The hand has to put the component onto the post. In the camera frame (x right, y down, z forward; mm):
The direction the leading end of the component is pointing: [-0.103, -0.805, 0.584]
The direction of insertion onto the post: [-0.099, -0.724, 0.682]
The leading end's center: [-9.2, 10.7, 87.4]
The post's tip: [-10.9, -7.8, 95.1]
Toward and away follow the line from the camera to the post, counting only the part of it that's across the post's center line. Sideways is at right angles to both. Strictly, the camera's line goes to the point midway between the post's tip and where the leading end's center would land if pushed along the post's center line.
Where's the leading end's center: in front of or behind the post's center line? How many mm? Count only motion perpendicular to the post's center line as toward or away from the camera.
7.1 mm behind
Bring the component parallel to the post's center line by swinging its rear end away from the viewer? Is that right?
No
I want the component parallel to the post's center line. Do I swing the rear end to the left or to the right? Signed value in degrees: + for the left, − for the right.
1
